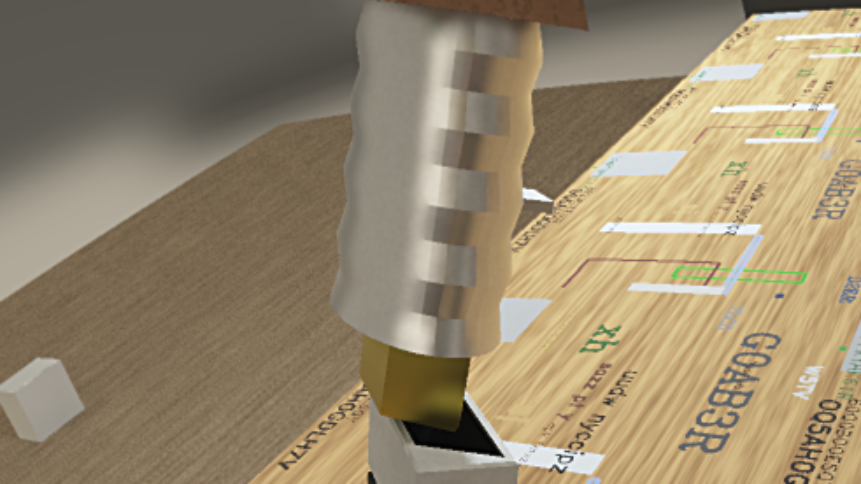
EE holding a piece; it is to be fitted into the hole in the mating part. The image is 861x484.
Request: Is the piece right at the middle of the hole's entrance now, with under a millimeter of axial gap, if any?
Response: Yes
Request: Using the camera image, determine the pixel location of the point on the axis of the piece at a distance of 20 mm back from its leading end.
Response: (422, 249)
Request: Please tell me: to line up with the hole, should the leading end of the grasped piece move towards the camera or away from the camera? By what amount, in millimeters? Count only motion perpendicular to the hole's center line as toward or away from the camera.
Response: 4.3 mm towards
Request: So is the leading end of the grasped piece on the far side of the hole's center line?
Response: Yes
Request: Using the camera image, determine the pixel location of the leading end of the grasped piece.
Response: (401, 397)
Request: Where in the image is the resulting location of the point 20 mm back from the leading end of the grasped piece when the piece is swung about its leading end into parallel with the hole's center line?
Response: (406, 249)
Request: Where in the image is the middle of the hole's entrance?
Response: (439, 418)
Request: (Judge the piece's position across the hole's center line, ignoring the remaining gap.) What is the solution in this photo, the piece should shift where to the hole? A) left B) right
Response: B
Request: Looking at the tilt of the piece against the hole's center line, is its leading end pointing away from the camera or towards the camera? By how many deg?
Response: 2° towards
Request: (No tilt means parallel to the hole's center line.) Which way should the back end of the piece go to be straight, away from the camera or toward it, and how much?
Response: Toward the camera, 2 degrees.
